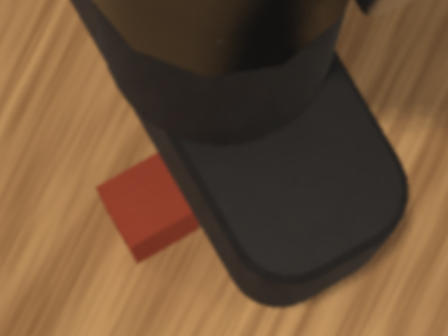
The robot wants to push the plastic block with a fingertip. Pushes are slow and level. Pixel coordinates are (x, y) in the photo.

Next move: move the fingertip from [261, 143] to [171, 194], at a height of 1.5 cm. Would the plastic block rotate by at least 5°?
No.
